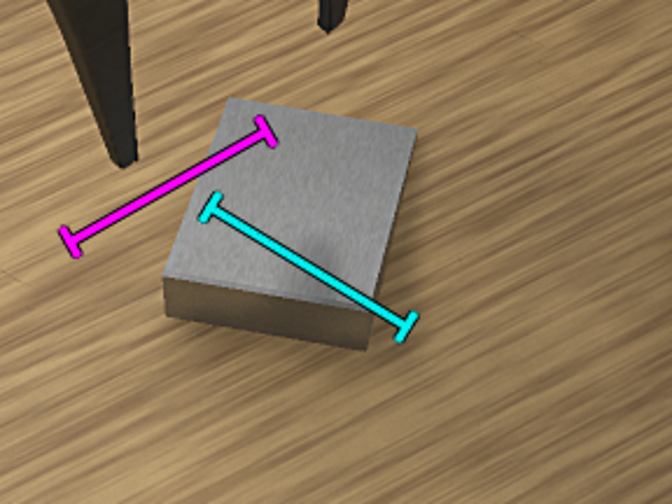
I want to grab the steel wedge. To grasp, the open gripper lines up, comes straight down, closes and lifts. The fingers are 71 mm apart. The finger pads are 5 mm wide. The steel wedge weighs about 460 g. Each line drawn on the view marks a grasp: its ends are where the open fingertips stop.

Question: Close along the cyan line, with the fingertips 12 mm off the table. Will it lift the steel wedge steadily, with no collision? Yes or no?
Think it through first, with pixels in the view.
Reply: Open fingertips: [210, 207] and [406, 326]
Way in: a finger hits the steel wedge at [205, 207].
Answer: No
